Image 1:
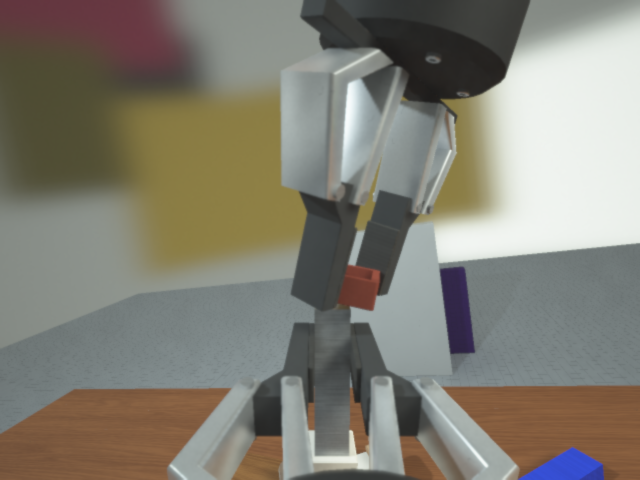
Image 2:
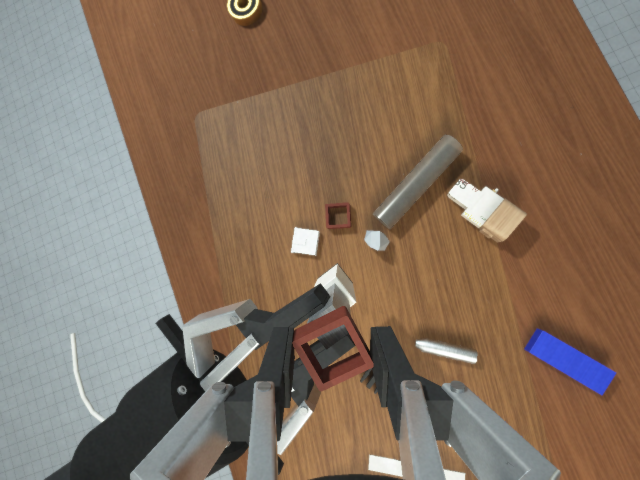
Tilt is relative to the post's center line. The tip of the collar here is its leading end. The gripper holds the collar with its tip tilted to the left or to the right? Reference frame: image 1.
The tip is tilted to the left.
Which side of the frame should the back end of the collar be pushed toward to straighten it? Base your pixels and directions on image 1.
Left
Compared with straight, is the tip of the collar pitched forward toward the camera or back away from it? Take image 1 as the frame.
The tip is pitched back away from the camera.
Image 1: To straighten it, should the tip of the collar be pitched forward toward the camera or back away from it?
The tip should be pitched forward toward the camera.
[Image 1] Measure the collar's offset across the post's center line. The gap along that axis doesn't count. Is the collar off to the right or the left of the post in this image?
The right
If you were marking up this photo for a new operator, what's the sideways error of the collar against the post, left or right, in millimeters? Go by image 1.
Right, 5.2 mm
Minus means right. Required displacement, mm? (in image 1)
5.2 mm
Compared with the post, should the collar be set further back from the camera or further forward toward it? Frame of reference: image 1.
Further back
